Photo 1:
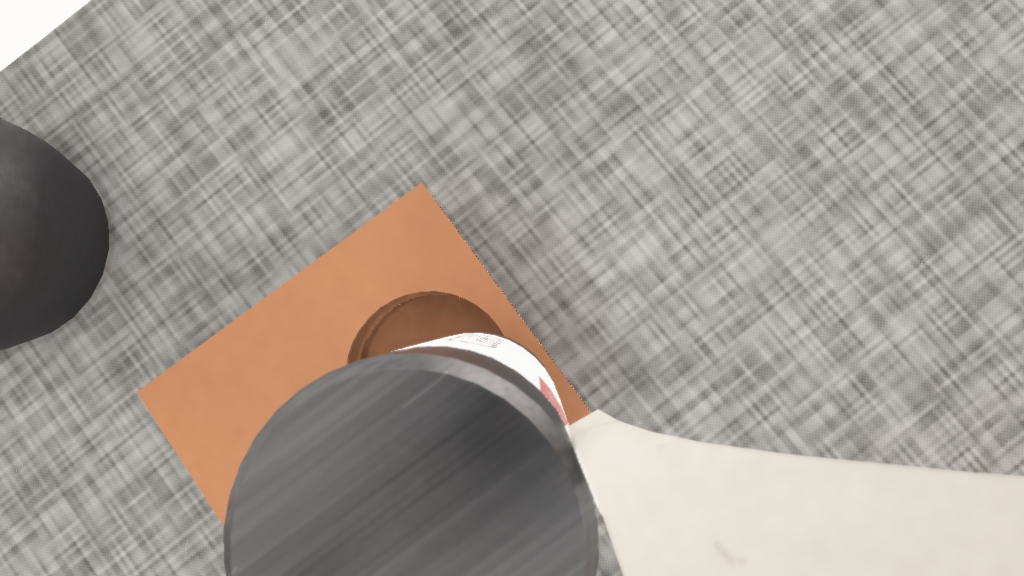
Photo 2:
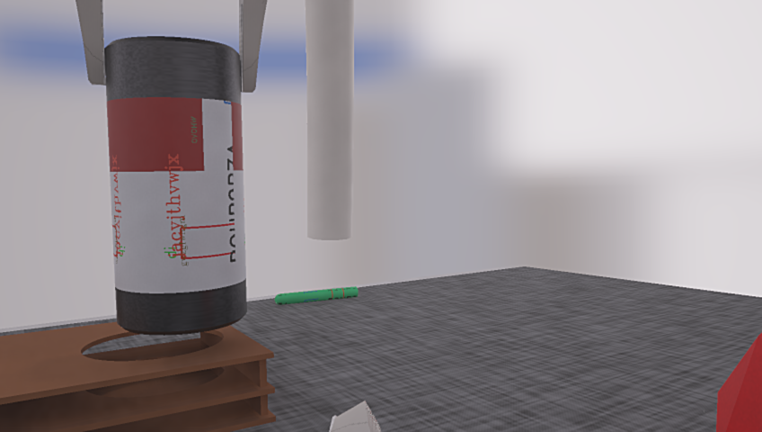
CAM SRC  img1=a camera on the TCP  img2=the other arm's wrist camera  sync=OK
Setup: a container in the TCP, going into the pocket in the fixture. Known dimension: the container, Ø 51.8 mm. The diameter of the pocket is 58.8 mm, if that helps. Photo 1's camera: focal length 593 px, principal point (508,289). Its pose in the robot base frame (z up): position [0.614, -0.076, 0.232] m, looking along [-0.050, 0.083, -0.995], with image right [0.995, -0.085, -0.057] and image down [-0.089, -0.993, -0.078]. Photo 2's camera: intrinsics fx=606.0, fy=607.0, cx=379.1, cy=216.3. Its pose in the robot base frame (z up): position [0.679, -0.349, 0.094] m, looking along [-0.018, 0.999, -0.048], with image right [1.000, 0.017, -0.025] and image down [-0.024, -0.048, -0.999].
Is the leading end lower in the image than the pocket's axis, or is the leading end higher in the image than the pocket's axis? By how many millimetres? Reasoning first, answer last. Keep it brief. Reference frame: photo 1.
Leading end at (478,412), pocket at (429,376)
Gap along the axis ≈ 12.3 mm
Pushed straight in, it lands at (482,407)
Its miss has a component of 31.5 px down in the image
Scale that way ≈ 2.95 px/mm
Offset = 31.5 / 2.95 = 10.7 mm
Answer: lower, 10.7 mm
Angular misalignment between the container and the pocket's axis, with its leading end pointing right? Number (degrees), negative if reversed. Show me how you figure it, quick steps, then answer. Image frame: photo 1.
Leading end at (478,412)
50 mm back along its center line: (460,447)
If it were straight, that would be at (456,439)
The difference has a component of 4.1 px right
At about 4.2 px/mm, that's 4.1 / 4.2 = 1.0 mm
Its tail end leans asin(1.0 / 50) = 1° that way, so its leading end points left
Answer: -1
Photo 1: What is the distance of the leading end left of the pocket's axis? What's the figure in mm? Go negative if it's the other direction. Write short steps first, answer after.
Leading end at (478,412), pocket at (429,376)
Gap along the axis ≈ 12.3 mm
Pushed straight in, it lands at (482,407)
Its miss has a component of 53.8 px right
Scale that way ≈ 2.9 px/mm
Offset = 53.8 / 2.9 = 18.6 mm
Answer: -18.6
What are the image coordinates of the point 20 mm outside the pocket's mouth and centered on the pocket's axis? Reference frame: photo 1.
(416,380)
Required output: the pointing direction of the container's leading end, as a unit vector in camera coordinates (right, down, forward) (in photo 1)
[0.04, 0.04, 1.00]
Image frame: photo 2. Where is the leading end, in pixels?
(184,319)
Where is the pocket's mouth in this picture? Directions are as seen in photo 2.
(154,342)
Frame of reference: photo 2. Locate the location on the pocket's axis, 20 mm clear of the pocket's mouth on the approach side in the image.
(153,297)
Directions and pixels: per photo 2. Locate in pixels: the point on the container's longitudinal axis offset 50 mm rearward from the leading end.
(179,200)
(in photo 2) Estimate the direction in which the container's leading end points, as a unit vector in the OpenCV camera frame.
[0.01, 1.00, 0.08]
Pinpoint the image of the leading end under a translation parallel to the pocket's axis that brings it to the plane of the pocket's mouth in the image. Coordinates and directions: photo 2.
(185,348)
